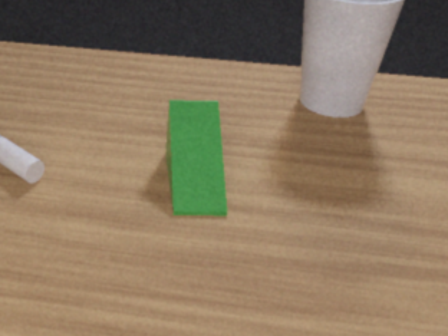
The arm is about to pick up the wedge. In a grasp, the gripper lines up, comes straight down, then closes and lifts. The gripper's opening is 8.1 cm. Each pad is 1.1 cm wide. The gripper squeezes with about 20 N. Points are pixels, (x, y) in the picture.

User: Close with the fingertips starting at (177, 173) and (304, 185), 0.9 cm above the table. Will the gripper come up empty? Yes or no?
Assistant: Yes
